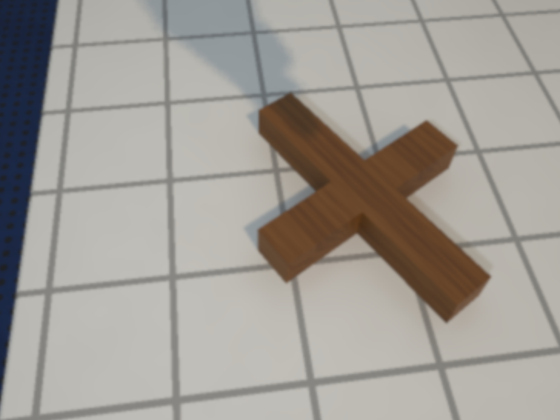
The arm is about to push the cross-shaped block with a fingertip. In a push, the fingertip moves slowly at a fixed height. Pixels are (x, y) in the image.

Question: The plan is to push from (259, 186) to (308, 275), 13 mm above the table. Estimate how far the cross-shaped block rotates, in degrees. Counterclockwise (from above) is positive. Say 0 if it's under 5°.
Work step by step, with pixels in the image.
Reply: In the image, it goes mostly down.
The center of mass is at (360, 196). Projected to the push's height, it's at (361, 192).
The push's line passes left of the center of mass.
Pushing down, left of the center of mass, turns it counterclockwise.
Answer: 27
